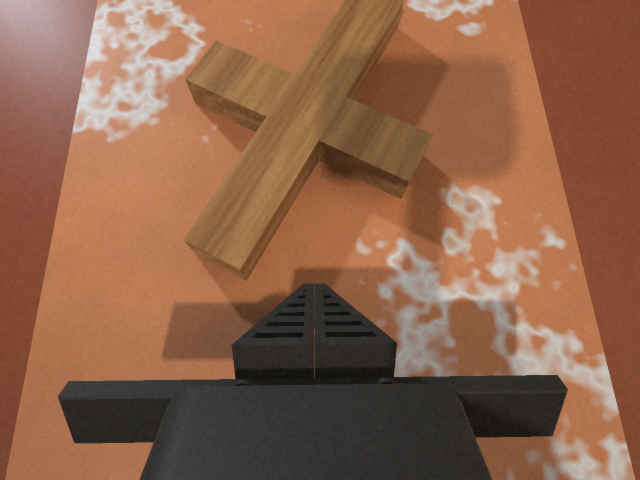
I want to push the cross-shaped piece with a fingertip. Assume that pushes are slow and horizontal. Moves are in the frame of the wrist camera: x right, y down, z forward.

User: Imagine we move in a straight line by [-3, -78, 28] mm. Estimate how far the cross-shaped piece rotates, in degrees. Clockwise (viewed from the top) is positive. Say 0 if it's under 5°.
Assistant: 0
